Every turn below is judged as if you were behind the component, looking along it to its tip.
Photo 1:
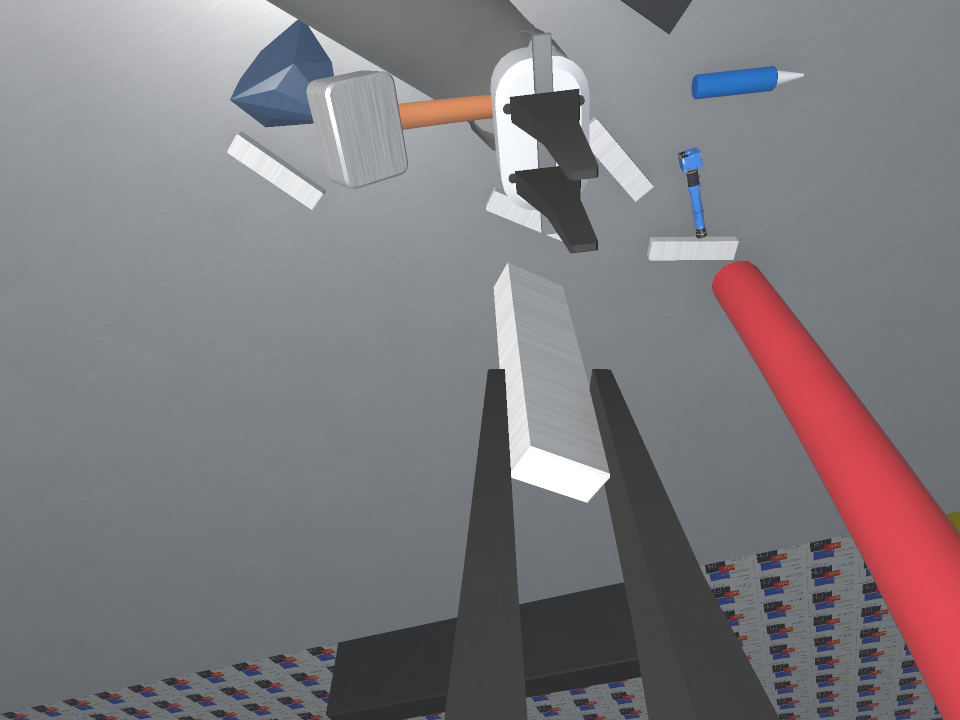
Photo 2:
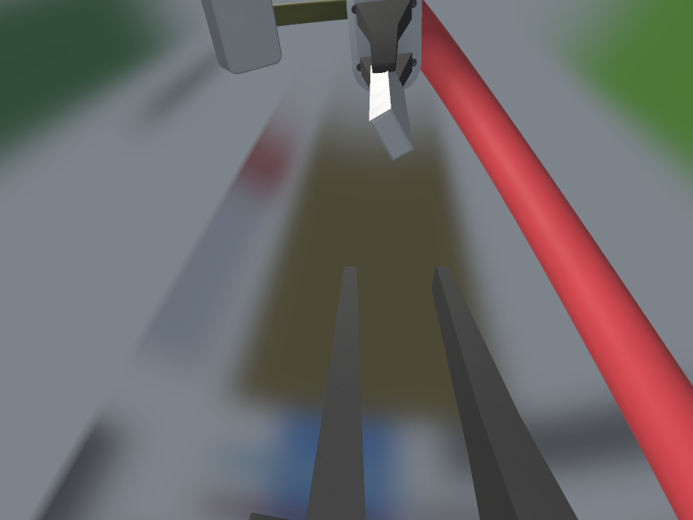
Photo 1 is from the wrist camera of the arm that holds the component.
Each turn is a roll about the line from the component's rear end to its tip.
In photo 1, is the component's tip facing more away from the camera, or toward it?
Away
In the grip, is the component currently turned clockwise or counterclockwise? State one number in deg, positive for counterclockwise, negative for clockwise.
-26
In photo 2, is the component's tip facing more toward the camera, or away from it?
Toward
